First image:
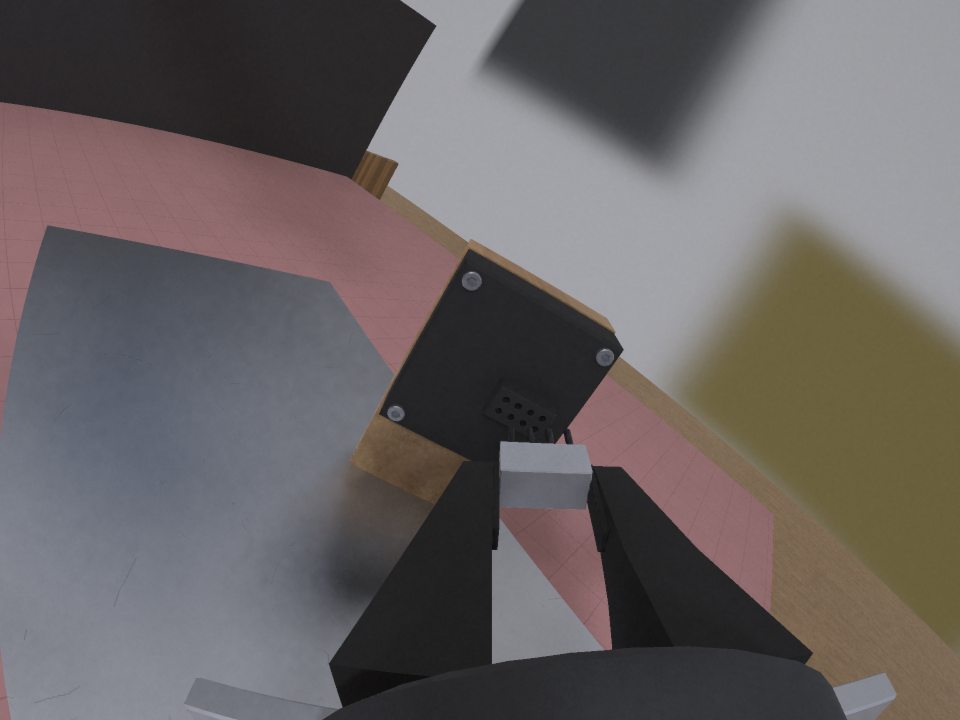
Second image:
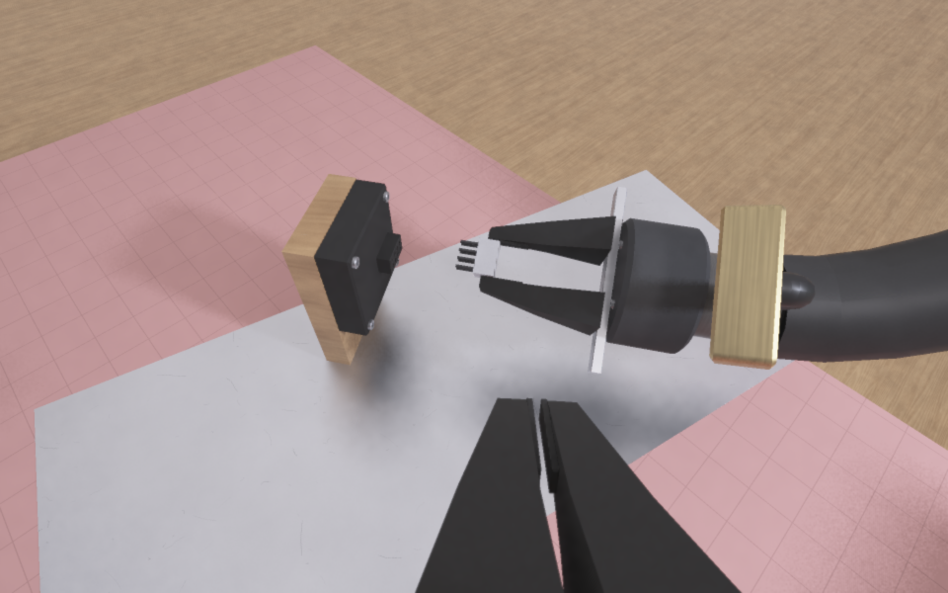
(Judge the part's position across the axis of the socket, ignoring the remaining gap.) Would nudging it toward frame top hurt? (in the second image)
Yes
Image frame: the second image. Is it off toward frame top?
Yes
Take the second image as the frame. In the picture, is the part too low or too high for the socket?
It's too high in the picture.
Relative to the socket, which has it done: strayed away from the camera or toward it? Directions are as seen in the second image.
toward
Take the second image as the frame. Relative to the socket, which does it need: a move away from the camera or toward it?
away
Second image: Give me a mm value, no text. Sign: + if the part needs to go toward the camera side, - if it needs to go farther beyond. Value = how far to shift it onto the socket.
-15.0
